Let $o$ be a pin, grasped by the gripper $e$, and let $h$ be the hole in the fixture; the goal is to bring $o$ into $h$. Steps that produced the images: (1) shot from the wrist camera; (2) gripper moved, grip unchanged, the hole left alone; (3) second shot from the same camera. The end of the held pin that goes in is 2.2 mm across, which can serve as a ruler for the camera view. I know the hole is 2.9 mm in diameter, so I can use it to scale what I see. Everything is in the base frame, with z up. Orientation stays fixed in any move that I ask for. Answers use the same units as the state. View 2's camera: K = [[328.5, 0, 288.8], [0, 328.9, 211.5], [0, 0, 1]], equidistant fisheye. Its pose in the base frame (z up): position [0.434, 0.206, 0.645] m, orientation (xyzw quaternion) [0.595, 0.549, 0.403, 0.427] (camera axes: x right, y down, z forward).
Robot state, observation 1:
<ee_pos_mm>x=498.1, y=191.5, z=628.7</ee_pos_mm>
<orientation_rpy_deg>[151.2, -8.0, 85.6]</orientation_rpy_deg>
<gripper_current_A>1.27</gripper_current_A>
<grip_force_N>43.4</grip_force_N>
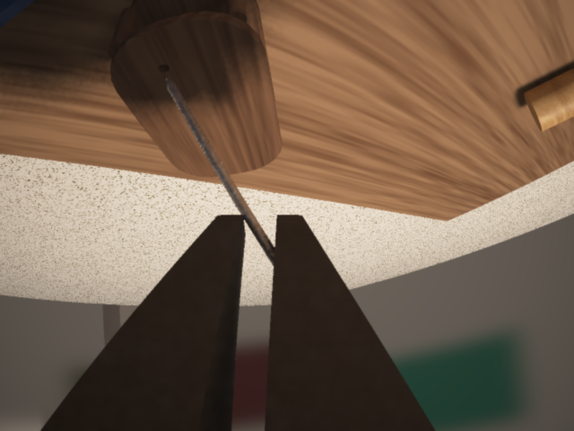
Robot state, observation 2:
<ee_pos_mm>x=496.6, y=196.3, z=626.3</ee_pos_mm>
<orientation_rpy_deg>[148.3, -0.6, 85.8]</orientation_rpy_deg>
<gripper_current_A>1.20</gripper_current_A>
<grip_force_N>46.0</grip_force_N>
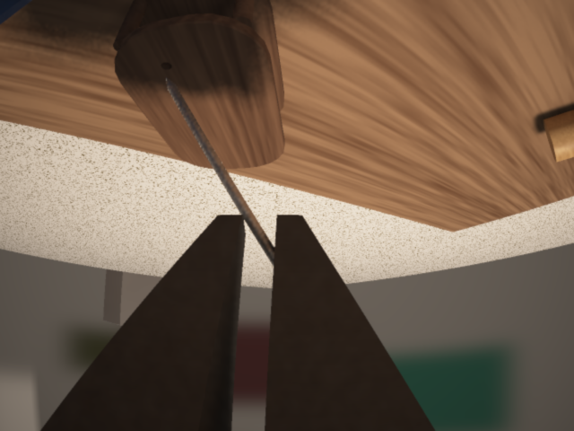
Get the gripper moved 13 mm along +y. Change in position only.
x=0.0, y=13.0, z=0.0

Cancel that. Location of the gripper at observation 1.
x=498.1, y=191.5, z=628.7

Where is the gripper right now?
x=496.6, y=196.3, z=626.3
